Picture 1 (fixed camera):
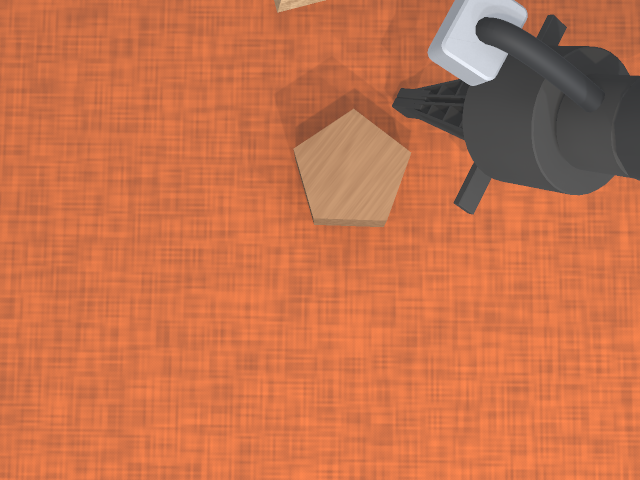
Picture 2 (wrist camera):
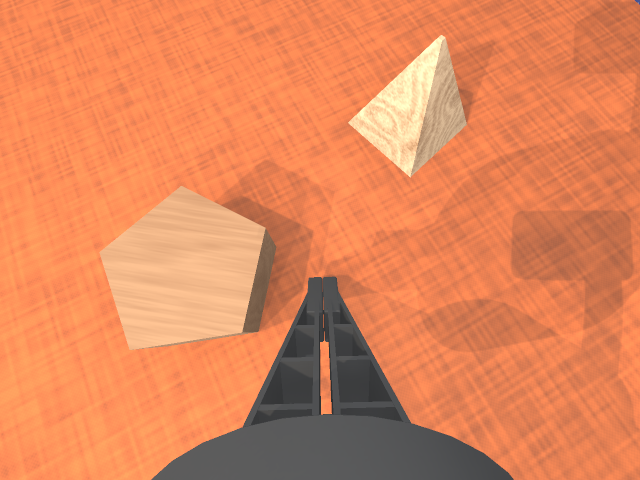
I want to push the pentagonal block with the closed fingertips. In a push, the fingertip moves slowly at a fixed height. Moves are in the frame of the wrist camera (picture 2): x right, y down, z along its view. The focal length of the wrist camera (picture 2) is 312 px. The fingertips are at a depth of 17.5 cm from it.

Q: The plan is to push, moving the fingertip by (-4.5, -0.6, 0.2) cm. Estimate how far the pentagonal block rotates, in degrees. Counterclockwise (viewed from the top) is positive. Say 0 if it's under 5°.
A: 0

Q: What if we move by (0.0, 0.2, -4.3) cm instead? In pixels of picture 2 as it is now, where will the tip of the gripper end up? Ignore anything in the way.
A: (323, 311)

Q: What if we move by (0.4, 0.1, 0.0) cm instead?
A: (329, 292)
